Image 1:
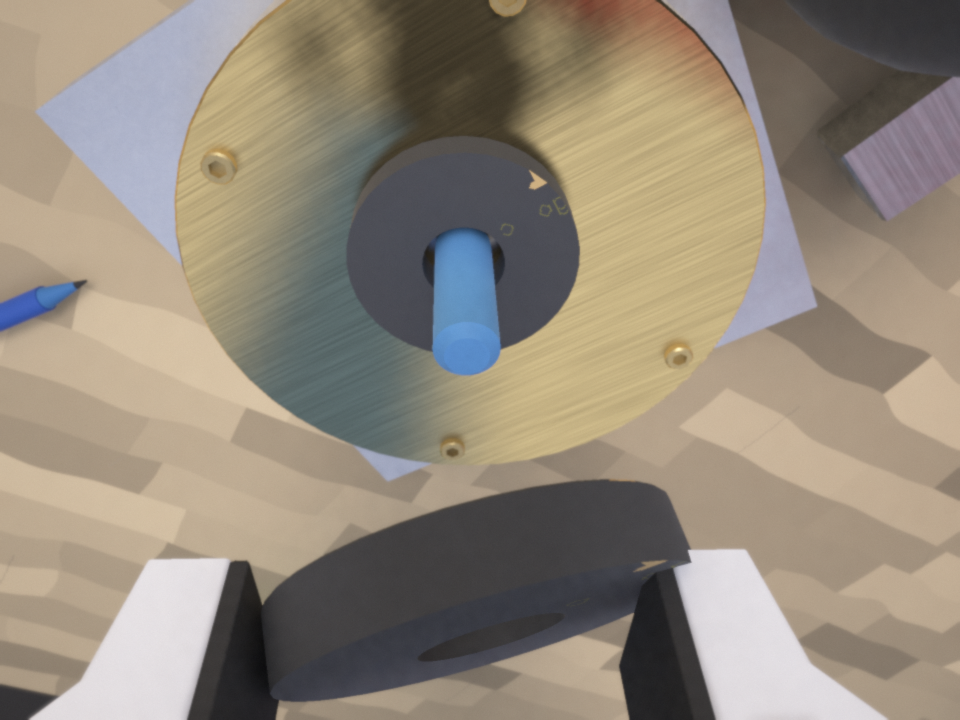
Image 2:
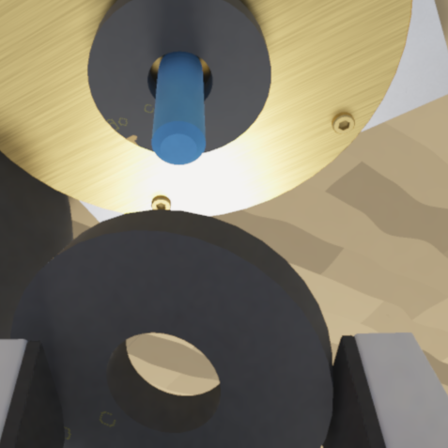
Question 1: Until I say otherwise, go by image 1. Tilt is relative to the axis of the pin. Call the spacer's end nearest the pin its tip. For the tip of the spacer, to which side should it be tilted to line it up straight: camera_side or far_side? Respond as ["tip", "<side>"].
["tip", "far_side"]
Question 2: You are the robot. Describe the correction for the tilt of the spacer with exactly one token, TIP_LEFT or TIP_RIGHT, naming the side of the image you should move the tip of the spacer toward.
TIP_RIGHT
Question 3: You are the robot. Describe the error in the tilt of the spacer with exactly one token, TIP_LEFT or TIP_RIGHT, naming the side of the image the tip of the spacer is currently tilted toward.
TIP_LEFT
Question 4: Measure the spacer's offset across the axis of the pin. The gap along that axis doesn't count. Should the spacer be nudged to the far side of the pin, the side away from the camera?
Yes
